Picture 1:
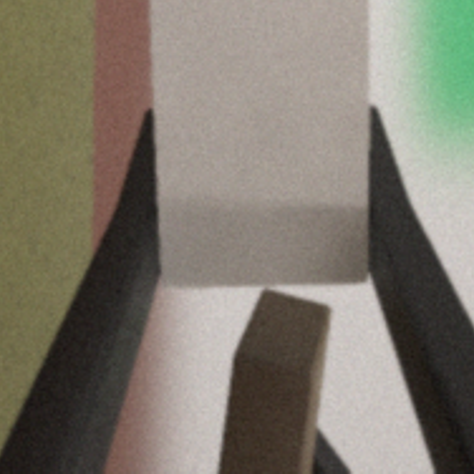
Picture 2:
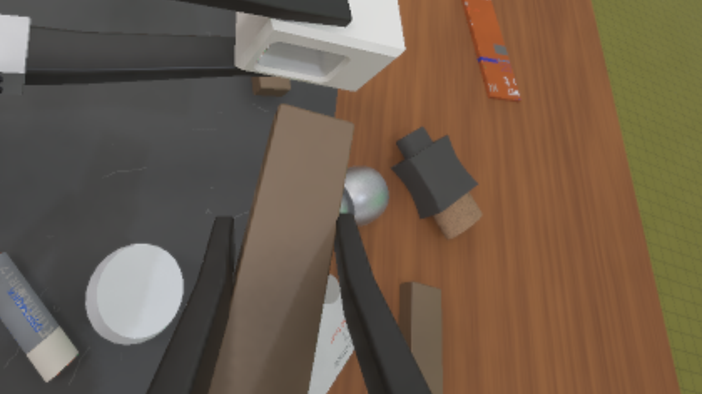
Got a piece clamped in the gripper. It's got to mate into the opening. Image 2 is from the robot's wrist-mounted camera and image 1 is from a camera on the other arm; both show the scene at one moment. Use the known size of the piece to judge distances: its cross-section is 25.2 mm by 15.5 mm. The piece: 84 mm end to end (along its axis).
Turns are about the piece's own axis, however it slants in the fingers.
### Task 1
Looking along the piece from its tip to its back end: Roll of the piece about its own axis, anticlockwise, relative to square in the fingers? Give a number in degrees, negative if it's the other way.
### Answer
10
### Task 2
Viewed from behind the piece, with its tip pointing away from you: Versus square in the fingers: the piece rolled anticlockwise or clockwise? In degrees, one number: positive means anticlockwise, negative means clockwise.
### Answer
-10
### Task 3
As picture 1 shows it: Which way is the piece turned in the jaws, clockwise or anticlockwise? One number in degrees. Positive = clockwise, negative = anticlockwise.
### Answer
-10
